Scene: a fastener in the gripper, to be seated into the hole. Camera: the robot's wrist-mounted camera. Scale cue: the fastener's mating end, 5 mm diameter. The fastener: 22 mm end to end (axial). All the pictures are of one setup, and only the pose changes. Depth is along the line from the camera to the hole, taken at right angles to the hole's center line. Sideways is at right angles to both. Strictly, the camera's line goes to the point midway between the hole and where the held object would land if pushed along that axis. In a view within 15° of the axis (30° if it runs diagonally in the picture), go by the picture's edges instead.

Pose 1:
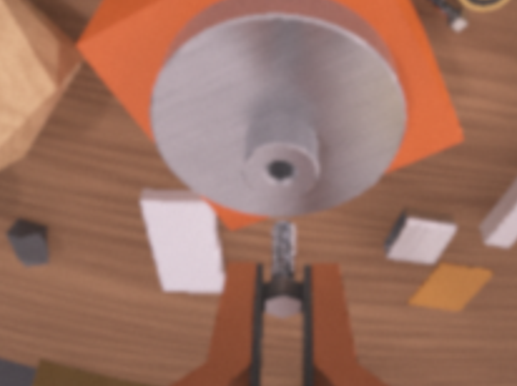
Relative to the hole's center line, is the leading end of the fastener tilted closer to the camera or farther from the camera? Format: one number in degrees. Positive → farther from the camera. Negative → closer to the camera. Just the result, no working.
0
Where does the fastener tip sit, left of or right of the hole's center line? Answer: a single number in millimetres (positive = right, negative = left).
1.0
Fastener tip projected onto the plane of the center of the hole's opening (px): (284, 176)

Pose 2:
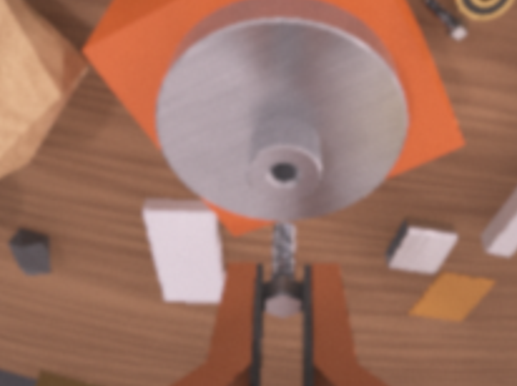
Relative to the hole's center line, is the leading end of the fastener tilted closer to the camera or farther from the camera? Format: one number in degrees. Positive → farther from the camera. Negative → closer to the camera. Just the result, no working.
0
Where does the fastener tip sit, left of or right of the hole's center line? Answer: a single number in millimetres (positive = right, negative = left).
0.2
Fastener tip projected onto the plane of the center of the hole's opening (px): (284, 176)

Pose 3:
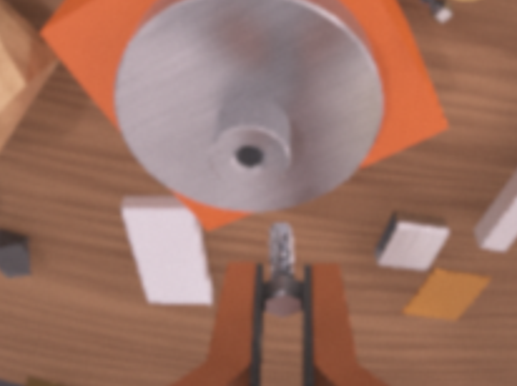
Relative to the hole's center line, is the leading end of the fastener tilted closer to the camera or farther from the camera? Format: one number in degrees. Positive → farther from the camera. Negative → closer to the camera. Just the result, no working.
1
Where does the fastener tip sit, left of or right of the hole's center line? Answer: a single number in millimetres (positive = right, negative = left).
7.6
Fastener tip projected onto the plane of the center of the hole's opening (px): (280, 194)

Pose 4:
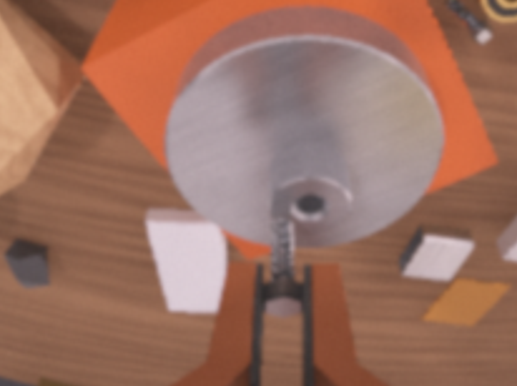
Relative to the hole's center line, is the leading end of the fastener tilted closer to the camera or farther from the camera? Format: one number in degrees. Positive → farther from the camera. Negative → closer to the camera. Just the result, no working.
-2
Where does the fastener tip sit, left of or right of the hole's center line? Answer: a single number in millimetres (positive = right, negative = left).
-6.4
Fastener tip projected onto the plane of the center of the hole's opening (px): (281, 217)

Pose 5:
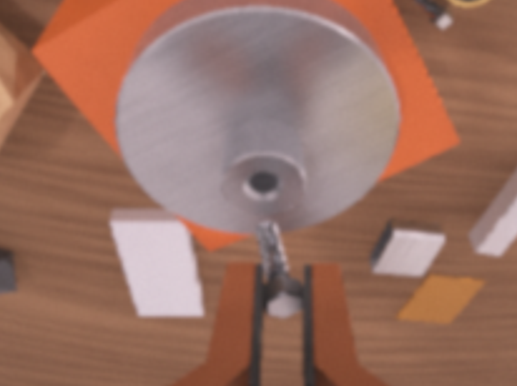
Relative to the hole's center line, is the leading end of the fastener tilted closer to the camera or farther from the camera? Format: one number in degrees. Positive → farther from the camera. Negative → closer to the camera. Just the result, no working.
-1
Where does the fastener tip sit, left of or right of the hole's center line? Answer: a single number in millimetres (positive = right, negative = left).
0.2
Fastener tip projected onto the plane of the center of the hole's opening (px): (265, 218)

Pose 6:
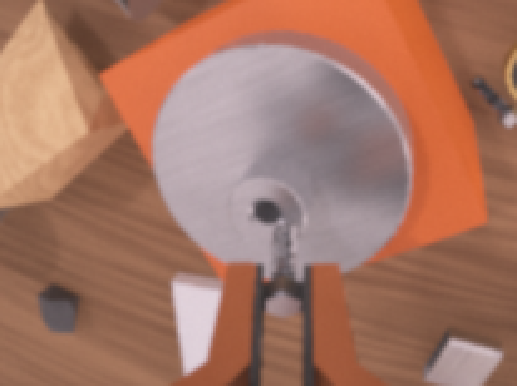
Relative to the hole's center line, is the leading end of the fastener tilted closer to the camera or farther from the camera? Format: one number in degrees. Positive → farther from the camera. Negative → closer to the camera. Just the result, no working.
-8
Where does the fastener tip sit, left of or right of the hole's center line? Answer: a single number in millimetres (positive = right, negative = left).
5.0
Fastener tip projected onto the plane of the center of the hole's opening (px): (287, 221)

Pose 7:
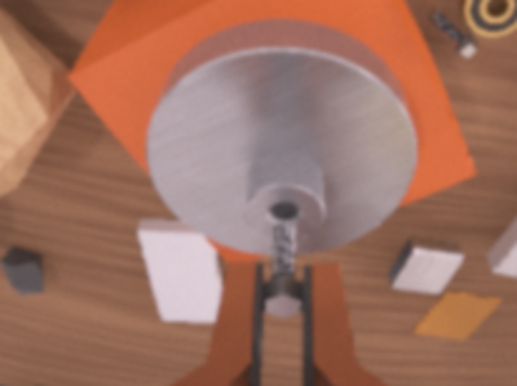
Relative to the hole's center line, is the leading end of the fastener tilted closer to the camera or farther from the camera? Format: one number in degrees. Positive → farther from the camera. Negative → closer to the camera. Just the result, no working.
0
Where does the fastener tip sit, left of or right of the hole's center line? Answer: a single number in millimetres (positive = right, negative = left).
0.0
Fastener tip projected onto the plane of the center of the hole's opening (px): (284, 214)

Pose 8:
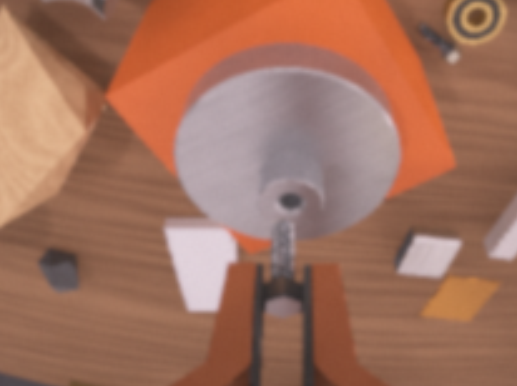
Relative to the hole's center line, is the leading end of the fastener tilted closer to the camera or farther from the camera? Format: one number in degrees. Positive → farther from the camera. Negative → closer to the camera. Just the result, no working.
-3
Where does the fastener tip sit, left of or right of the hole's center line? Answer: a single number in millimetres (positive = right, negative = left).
-1.8
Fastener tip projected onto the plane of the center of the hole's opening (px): (284, 150)
